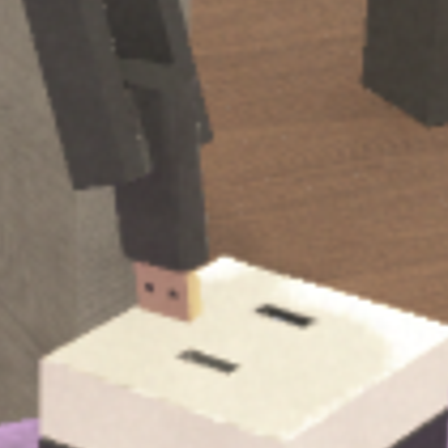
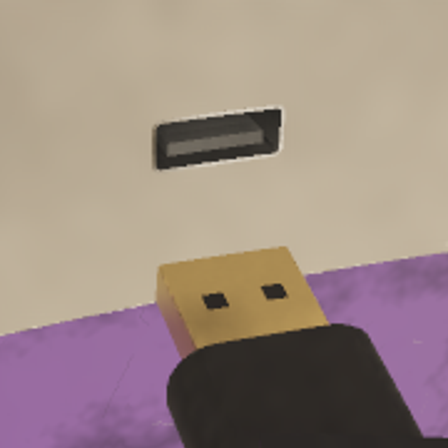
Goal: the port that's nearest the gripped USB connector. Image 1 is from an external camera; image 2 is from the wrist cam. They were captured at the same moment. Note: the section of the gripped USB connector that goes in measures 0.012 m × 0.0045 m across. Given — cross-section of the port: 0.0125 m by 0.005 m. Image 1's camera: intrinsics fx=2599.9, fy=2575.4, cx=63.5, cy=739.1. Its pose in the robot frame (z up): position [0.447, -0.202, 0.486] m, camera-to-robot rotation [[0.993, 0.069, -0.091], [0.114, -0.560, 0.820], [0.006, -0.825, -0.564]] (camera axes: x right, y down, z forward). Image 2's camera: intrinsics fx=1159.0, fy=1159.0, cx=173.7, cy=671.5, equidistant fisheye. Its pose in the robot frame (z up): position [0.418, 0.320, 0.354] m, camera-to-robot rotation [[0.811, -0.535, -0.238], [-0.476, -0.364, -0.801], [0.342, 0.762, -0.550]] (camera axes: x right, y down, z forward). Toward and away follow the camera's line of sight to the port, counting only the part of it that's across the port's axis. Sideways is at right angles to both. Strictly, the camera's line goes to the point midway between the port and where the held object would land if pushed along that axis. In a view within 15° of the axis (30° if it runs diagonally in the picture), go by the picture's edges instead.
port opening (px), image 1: (208, 361)
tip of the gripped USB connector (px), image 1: (171, 311)
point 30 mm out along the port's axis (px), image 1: (214, 217)
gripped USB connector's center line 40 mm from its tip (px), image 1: (150, 120)
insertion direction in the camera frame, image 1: [-0.01, 0.83, 0.56]
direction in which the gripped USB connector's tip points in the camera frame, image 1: [0.12, 0.76, 0.64]
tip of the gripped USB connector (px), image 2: (220, 271)
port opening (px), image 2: (219, 138)
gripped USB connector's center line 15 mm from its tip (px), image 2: (280, 393)
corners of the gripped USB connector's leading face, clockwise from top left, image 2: (157, 263), (287, 243), (280, 280), (154, 300)
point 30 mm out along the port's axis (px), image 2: (366, 315)
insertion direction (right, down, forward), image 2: [-0.34, -0.76, 0.55]
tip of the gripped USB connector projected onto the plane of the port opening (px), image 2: (174, 206)
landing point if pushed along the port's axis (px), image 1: (169, 368)
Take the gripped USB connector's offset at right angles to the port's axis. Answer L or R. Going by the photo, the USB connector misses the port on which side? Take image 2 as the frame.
L
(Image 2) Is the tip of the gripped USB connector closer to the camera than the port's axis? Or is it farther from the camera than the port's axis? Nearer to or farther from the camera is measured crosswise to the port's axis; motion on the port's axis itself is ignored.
farther
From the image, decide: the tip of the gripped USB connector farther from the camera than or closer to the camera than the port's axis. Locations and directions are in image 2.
farther
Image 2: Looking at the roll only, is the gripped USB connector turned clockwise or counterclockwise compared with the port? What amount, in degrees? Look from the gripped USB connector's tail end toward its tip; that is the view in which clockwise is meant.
0°
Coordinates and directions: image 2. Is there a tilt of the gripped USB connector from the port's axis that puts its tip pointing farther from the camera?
no
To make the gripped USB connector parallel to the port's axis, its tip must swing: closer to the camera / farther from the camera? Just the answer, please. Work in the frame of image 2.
farther
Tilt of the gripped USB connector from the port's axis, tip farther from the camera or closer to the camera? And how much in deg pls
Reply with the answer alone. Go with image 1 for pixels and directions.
farther, 6°
